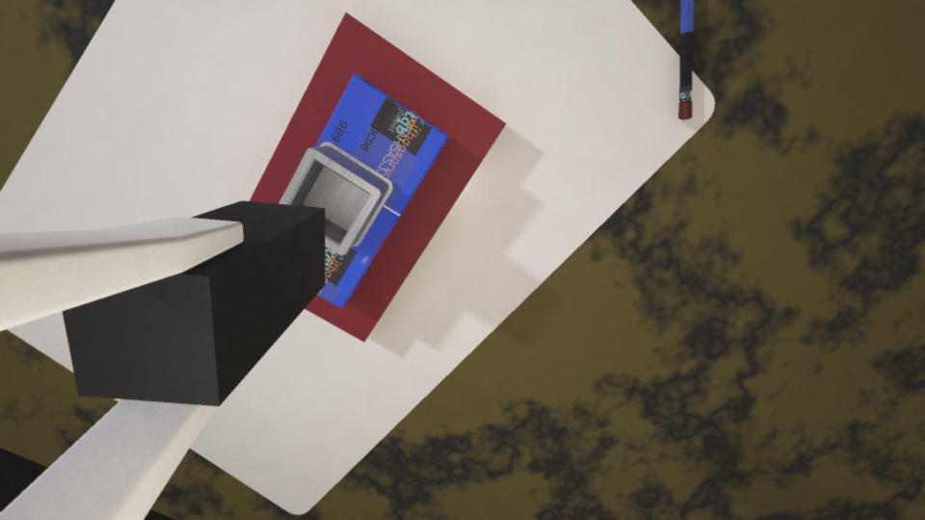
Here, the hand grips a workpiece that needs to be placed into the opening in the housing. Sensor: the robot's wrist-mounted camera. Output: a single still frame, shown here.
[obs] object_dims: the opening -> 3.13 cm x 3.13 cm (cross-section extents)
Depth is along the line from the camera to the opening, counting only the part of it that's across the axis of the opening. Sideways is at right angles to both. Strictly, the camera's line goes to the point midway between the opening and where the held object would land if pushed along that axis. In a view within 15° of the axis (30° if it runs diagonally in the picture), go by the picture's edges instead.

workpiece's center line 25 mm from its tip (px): (252, 265)
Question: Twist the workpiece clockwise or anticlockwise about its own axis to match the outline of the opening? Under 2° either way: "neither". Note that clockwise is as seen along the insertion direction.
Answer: clockwise
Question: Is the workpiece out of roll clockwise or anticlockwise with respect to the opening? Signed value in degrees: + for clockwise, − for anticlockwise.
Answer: -28
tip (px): (284, 244)
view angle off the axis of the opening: 20°
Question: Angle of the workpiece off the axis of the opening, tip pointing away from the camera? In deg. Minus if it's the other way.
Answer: 0
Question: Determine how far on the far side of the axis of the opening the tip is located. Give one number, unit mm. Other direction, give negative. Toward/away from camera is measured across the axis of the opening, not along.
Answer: -3.9
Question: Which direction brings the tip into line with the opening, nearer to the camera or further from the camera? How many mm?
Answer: 3.9 mm further
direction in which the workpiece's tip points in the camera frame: [0.00, -0.29, 0.96]
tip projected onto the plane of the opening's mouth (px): (339, 208)
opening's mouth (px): (327, 203)
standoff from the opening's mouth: 71.6 mm
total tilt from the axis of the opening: 0°
